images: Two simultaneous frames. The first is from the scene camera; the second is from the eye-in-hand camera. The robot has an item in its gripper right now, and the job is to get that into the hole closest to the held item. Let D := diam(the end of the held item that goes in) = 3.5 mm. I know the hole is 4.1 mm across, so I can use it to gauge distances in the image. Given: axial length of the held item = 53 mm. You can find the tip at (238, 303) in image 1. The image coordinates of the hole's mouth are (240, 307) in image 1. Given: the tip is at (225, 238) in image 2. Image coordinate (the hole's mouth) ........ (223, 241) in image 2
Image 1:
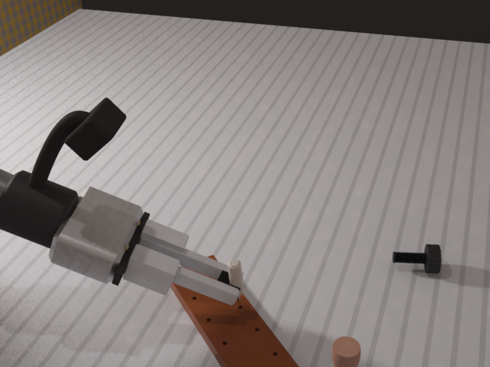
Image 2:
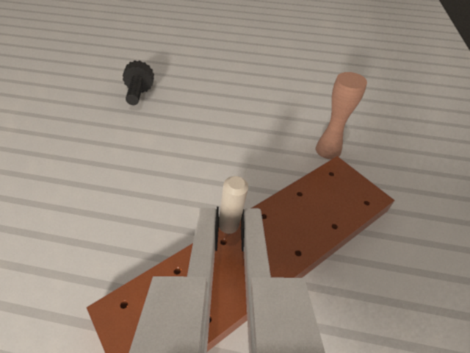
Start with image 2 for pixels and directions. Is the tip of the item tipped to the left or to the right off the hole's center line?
left
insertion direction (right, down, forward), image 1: [0.04, 0.83, 0.55]
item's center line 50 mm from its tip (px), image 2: (235, 186)
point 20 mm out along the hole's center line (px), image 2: (223, 224)
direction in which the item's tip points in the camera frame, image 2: [-0.12, 0.64, 0.76]
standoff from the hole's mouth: 6.5 mm
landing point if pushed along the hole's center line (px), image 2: (225, 243)
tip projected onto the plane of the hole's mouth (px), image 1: (239, 308)
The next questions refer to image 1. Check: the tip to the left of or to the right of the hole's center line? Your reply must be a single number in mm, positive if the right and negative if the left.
-1.4
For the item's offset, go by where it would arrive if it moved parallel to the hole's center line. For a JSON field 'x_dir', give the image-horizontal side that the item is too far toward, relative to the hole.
left
